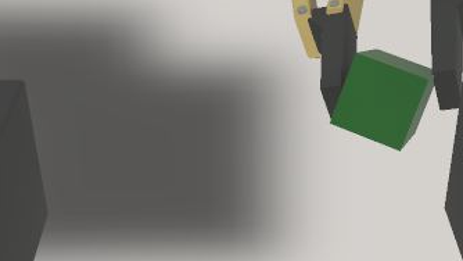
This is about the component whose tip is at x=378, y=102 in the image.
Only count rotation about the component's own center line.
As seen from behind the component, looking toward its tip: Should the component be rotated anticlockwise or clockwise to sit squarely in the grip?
Clockwise
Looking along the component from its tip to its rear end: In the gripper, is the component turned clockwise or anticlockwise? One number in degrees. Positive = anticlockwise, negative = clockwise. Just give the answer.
-29
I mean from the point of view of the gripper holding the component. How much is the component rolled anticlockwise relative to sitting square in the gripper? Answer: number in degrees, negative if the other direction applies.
29
